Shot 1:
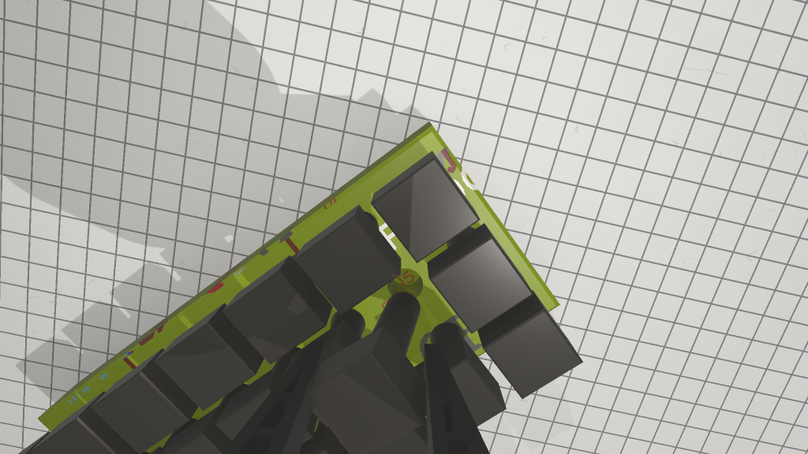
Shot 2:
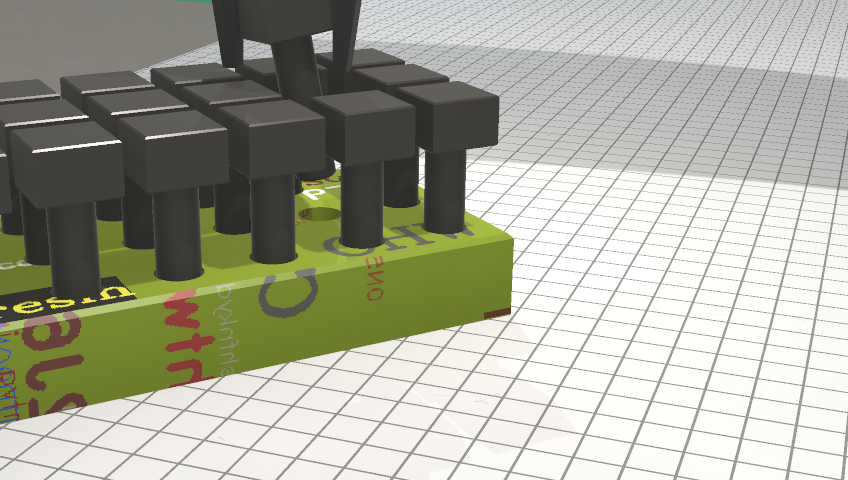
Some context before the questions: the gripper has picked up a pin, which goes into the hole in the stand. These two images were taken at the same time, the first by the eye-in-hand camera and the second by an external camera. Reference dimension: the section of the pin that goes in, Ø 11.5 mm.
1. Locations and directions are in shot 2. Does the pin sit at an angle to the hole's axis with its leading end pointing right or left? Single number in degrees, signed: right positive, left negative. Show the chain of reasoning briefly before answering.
Leading end at x=316, y=175
30 mm back along its center line: x=296, y=71
If it were straight, that would be at x=315, y=70
The difference has a component of 18.5 px left
At about 3.66 px/mm, that's 18.5 / 3.66 = 5.1 mm
Its back end leans asin(5.1 / 30) = 10° that way, so its leading end points right
Answer: 10

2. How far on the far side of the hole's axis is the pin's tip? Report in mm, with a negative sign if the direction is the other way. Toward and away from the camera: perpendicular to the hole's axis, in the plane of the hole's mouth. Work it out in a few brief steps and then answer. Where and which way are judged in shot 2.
Shot 2: leading end at x=316, y=175, hole at x=320, y=213
Shot 1: leading end at x=403, y=307, hole at x=405, y=285
Let g be the gap along the axis, d the offset away from shot 2's camera, and s the offset to the right in shot 2
s ≈ -1.0 mm
In shot 2 it looks 10.8 mm out along the axis: 0.95 g + 0.32 d = 10.8
In shot 1 it looks 7.4 mm out along the axis: 0.38 g - 0.91 d - 0.18 s = 7.4
Solving: g = 12.3 mm, d = -2.8 mm
Answer: -2.8

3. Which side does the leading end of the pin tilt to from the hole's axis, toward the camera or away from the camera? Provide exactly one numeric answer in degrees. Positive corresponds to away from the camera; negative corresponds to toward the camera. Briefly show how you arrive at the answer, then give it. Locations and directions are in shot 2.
If it were straight, the pin would be seen about 73° from end-on
It's seen about 75° from end-on
Its back end leans 75 - 73 = 2° away from the camera, so its leading end points toward the camera
Answer: -2

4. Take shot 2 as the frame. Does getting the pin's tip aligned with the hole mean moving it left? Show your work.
Leading end at x=316, y=175, hole at x=320, y=213
Gap along the axis ≈ 12.3 mm
Pushed straight in, it lands at x=316, y=217
Its miss has a component of 3.4 px left
Scale that way ≈ 3.5 px/mm
Offset = 3.4 / 3.5 = 1.0 mm
Answer: No
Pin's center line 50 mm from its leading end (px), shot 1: x=366, y=397
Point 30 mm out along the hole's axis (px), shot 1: x=404, y=323
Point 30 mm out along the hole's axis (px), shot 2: x=319, y=112
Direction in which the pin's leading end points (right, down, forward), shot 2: [0.15, 0.93, 0.32]
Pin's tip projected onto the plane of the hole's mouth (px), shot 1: x=404, y=292
